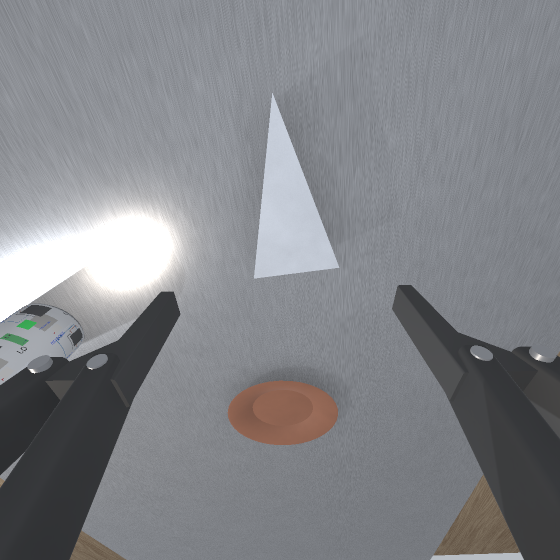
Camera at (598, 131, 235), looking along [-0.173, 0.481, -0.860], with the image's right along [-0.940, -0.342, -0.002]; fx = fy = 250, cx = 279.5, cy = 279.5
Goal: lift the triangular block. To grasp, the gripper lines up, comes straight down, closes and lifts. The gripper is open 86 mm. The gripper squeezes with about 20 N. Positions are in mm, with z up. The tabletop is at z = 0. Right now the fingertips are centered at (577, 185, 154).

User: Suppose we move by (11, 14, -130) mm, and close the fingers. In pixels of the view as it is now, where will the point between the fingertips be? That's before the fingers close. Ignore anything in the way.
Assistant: (265, 222)

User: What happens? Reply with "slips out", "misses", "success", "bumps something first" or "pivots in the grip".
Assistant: bumps something first

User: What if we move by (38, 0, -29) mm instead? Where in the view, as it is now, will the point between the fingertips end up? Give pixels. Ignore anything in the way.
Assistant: (208, 241)

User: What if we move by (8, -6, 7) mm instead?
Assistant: (270, 292)

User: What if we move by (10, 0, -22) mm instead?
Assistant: (264, 267)

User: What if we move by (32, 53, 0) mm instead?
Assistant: (183, 367)

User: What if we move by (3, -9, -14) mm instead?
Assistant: (284, 263)

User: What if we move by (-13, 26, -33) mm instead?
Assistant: (289, 308)

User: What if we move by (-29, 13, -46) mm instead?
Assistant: (321, 285)

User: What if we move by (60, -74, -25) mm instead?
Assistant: (183, 6)
